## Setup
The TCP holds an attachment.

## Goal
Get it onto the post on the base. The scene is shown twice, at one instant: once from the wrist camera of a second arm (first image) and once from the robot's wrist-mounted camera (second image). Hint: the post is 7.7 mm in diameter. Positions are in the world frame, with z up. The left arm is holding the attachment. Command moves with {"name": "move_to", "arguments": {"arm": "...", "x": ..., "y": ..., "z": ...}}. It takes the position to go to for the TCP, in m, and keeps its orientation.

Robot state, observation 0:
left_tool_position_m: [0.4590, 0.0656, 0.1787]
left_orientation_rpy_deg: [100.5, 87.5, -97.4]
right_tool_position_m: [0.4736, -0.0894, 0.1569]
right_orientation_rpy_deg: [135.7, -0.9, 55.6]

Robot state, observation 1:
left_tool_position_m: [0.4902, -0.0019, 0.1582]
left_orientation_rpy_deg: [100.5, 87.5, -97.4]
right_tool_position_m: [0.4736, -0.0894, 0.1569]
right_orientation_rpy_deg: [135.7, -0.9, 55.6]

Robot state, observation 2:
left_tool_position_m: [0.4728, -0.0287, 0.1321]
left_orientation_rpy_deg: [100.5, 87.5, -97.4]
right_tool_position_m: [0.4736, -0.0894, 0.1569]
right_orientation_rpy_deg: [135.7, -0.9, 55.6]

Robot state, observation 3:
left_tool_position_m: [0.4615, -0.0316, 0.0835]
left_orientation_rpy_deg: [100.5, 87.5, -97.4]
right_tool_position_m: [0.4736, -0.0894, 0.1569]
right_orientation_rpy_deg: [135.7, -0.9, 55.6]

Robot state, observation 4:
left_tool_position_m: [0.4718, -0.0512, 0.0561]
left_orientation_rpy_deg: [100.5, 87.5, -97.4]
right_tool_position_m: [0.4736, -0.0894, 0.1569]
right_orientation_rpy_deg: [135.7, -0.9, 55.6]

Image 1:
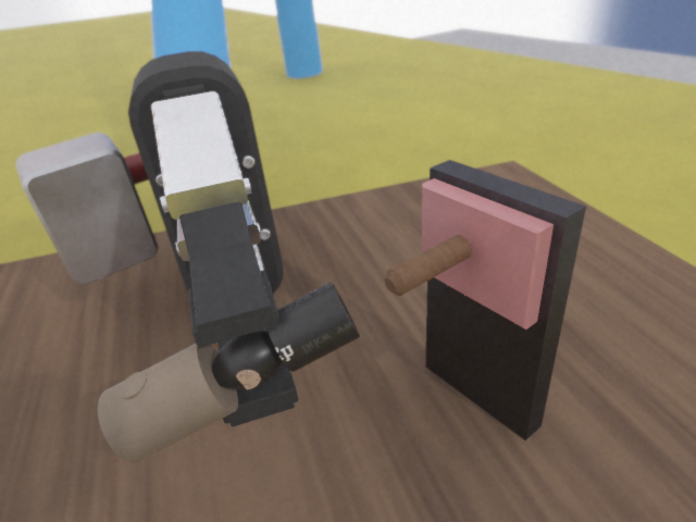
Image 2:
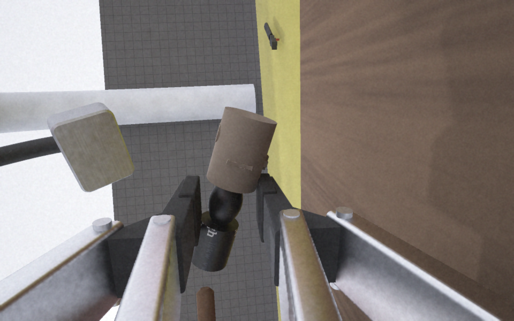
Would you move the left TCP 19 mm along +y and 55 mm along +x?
{"name": "move_to", "arguments": {"arm": "left", "x": 0.5268, "y": -0.0322, "z": 0.0561}}
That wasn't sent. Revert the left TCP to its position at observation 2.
{"name": "move_to", "arguments": {"arm": "left", "x": 0.4728, "y": -0.0287, "z": 0.1321}}
